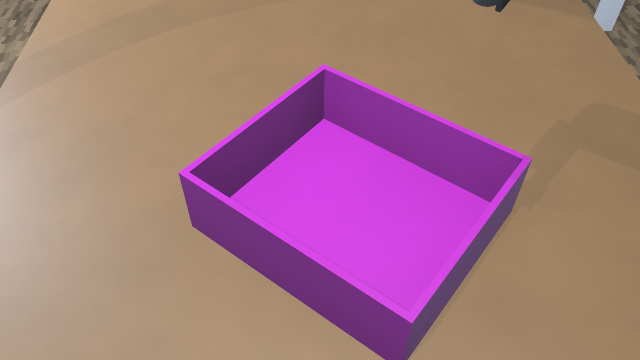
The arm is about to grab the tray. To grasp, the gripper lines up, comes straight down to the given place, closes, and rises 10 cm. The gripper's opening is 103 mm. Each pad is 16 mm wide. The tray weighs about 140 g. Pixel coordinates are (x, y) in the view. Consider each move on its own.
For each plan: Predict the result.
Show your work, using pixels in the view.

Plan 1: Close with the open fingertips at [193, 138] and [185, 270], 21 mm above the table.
Way in: clear.
The fingers overlap it by 25 mm from their tips.
They meet a corner or a slope.
That's too steep for friction to hold.
Answer: It slips out as the fingers close.

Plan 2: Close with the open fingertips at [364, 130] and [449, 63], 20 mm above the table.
Way in: clear.
The fingers overlap it by 26 mm from their tips.
Width at the pads: 5 mm
Once gripped, the pads press on it head-on.
Weight: about 140 g
Center of mass: [355, 201], 68 mm horizontally from the middle of where it's gripped
The pads can hold that.
Answer: It's held firmly, and lifts cleanly.

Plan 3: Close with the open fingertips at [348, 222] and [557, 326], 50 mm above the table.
Way in: clear.
Between the pads: nothing. They close 4 mm short of it.
Answer: The fingers miss it, and close on air.
